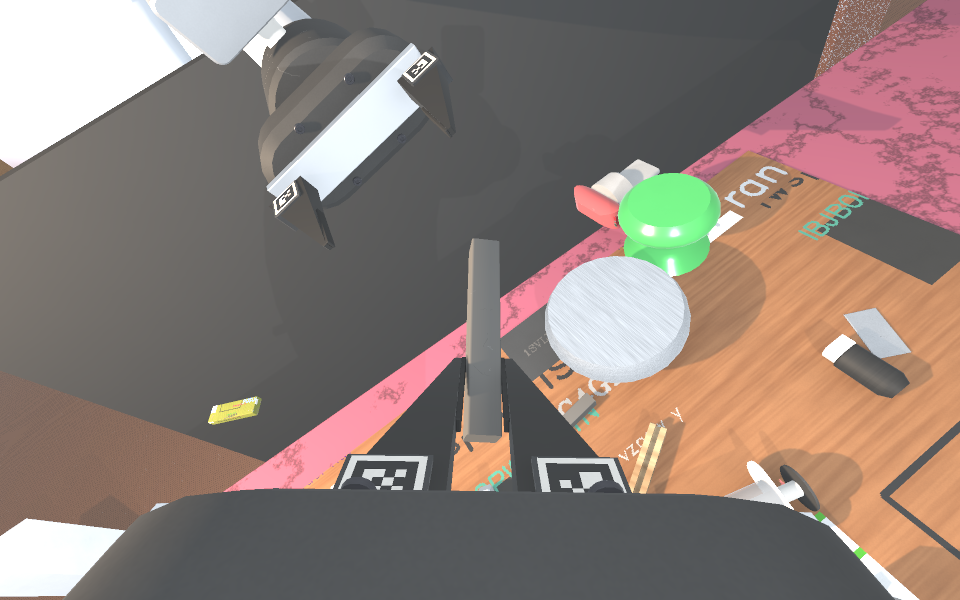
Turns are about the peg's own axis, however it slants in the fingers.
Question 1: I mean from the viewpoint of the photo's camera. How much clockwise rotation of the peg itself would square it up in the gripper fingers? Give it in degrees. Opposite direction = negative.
-9
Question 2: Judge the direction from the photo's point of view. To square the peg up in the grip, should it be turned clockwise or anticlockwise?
anticlockwise
